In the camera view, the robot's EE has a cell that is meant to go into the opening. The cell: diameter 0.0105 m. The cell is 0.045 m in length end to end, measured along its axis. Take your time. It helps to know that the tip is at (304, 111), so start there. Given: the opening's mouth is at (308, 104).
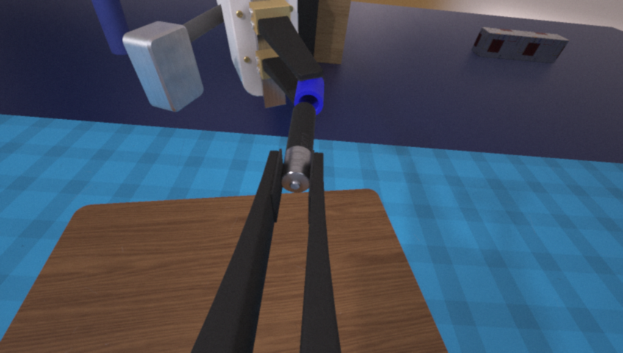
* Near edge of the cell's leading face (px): (305, 102)
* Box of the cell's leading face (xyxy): [293, 102, 315, 121]
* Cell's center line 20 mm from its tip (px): (300, 139)
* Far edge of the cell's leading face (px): (303, 121)
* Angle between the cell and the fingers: 0°
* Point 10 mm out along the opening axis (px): (307, 114)
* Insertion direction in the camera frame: [0.06, -0.73, 0.68]
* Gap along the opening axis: 27.9 mm
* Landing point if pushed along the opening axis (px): (308, 82)
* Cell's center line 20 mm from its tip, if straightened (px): (300, 139)
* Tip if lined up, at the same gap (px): (305, 134)
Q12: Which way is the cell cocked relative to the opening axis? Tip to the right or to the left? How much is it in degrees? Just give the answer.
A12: 0°
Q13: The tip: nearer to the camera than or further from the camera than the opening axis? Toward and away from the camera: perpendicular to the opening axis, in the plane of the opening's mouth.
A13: Nearer
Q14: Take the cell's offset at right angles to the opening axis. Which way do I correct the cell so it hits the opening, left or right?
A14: right
